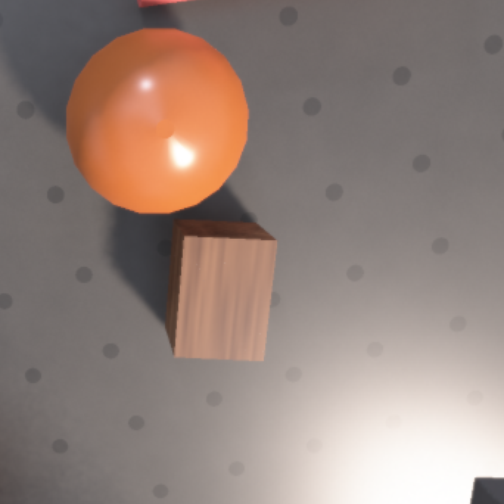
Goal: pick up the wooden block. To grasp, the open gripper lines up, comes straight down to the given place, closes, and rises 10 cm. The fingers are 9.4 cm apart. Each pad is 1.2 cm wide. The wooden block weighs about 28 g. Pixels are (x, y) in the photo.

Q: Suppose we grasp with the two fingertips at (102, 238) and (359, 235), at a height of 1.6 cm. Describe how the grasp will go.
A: It's held firmly, and lifts cleanly.
